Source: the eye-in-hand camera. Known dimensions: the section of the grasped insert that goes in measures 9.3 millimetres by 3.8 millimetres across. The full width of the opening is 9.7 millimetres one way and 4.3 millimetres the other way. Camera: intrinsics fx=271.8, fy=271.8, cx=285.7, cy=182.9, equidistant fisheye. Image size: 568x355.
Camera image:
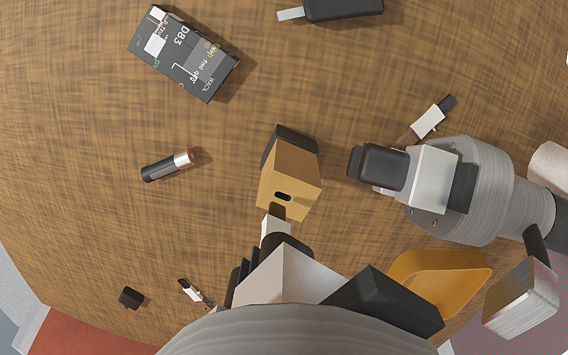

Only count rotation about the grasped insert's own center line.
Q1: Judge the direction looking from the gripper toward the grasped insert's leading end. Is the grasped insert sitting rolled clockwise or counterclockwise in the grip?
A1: counterclockwise
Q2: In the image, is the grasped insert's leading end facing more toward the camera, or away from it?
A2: away
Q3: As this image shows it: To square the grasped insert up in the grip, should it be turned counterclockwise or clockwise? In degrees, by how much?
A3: clockwise, 10 deg
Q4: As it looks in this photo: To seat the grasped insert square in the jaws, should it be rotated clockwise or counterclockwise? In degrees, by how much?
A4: clockwise, 10 deg
